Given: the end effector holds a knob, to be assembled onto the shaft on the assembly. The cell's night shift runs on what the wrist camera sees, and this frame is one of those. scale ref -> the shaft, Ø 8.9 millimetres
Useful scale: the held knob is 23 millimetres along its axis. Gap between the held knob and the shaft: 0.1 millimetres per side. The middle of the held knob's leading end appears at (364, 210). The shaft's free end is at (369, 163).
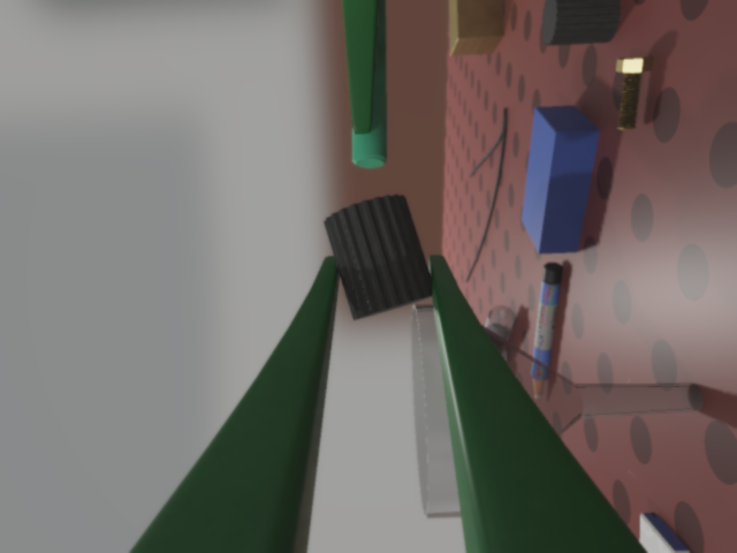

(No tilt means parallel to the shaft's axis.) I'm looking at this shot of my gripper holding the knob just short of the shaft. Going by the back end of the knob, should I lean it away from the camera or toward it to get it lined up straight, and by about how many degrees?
Toward the camera, 2°
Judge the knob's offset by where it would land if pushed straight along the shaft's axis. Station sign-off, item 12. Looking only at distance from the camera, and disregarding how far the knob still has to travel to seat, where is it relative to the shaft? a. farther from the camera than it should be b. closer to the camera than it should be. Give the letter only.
b
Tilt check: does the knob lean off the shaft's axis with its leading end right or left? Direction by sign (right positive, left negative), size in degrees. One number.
-17
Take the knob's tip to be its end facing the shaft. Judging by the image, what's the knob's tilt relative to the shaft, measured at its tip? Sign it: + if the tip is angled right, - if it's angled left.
-17°
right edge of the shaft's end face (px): (383, 163)
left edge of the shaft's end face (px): (355, 163)
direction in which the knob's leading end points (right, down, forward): [-0.29, -0.95, 0.10]
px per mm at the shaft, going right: 3.9
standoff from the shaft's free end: 16.4 mm
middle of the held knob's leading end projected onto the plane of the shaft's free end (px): (364, 140)
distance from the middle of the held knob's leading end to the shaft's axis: 16.1 mm
